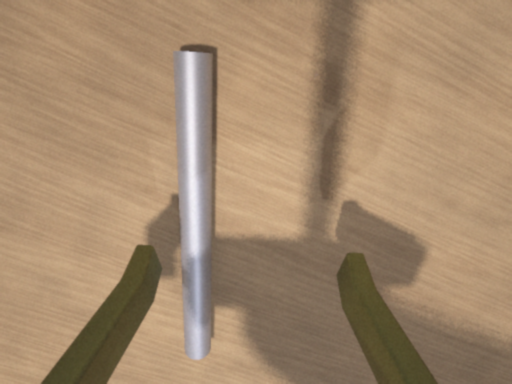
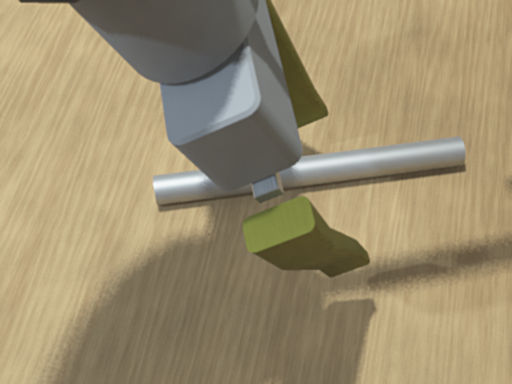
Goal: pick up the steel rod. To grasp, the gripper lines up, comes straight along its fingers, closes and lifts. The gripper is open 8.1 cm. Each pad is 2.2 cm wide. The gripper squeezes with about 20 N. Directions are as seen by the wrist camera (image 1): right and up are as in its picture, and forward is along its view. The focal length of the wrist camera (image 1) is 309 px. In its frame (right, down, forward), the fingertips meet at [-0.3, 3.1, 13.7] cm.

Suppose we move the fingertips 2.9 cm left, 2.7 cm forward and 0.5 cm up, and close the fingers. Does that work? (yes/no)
yes

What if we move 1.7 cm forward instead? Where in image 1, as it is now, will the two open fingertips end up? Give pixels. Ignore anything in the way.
[169, 250] and [331, 256]

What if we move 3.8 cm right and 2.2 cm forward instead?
[245, 249] and [402, 255]

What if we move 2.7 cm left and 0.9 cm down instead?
[97, 279] and [280, 285]

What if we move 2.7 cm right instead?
[220, 258] and [402, 265]

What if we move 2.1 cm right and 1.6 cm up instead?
[205, 221] and [388, 228]
